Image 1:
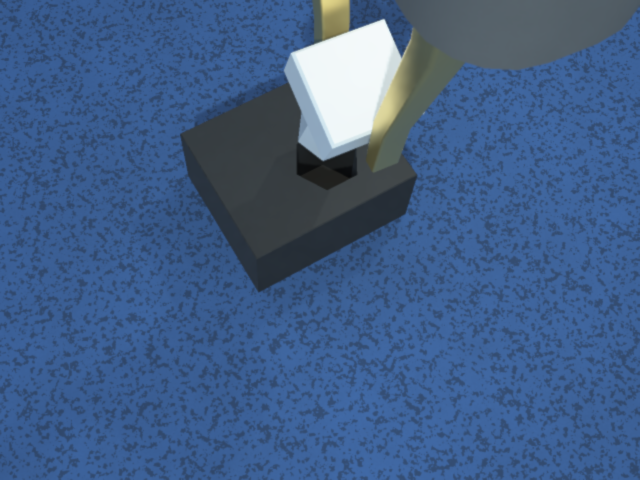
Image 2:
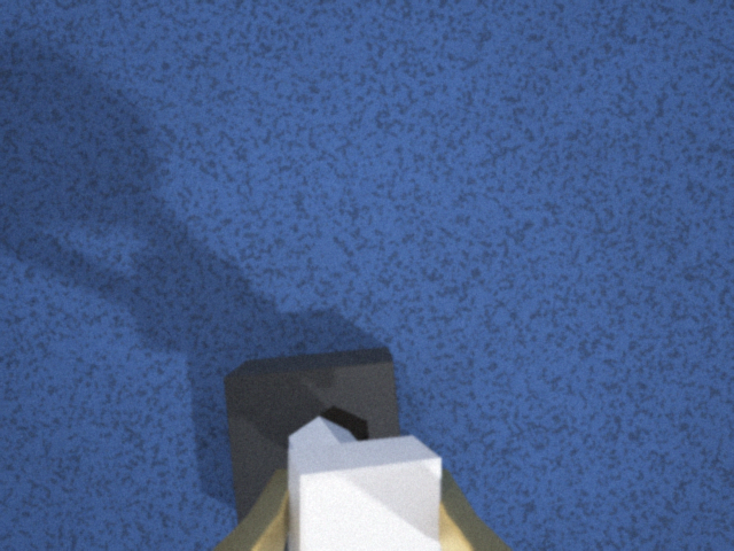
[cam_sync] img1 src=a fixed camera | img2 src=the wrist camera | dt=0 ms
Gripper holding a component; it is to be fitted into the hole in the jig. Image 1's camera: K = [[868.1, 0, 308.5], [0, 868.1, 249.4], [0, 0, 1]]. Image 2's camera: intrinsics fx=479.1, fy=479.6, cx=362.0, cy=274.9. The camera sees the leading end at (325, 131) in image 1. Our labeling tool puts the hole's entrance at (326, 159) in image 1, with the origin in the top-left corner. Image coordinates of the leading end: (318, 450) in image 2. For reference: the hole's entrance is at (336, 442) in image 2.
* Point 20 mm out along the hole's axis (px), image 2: (333, 464)
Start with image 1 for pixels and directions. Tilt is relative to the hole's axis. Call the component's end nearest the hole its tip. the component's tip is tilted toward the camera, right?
no
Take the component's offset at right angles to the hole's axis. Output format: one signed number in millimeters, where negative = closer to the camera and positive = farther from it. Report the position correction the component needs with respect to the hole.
-5.6
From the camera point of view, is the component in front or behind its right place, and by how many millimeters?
Behind, 5.6 mm
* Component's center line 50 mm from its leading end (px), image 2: (362, 521)
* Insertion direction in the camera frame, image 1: [-0.03, 0.40, 0.92]
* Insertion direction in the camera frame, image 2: [0.00, 0.00, 1.00]
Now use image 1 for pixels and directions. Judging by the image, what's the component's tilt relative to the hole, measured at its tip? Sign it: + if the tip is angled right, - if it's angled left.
-9°
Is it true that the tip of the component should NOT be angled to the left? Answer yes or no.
yes
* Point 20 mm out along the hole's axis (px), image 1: (329, 132)
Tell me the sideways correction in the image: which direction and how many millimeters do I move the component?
Right, 1.5 mm
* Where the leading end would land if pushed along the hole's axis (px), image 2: (321, 438)
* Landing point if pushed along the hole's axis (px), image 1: (324, 146)
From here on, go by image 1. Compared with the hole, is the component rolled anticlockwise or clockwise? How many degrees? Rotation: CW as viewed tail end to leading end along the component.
Clockwise, 6°
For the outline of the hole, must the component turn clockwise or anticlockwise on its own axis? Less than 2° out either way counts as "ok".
Anticlockwise
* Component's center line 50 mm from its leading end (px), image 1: (352, 91)
